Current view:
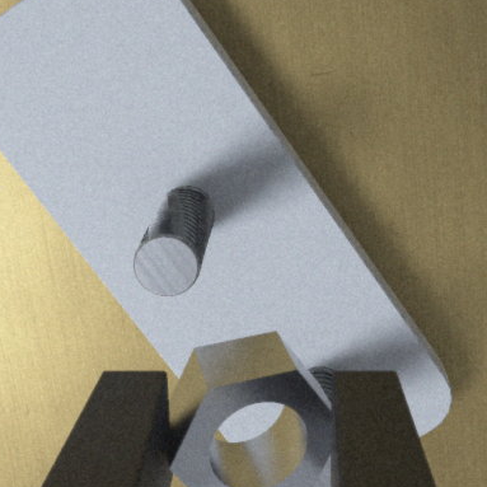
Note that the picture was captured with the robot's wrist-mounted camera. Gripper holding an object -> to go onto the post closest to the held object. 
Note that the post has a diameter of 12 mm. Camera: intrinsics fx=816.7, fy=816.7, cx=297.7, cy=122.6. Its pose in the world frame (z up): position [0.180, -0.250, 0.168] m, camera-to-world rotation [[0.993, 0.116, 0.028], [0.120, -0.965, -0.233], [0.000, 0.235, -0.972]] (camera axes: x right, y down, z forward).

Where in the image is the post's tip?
(166, 266)
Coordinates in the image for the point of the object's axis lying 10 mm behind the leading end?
(258, 446)
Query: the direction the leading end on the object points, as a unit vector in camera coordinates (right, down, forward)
[-0.28, -0.24, 0.93]
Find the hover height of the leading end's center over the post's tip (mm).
33.5
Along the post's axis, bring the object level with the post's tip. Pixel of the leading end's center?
(254, 292)
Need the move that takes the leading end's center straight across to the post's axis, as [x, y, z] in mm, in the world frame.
[-15.7, 3.1, 0.0]
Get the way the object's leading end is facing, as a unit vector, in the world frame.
[-0.28, -0.02, -0.96]
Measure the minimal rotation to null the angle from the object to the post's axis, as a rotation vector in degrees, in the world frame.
[1, -16, 0]
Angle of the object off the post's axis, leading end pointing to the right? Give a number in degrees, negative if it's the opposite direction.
-16
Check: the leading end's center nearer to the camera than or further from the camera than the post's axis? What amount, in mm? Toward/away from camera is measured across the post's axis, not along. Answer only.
1.0 mm further
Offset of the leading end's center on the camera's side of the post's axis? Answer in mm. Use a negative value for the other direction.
-1.0
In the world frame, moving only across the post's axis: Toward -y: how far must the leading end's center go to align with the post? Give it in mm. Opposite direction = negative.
-3.1
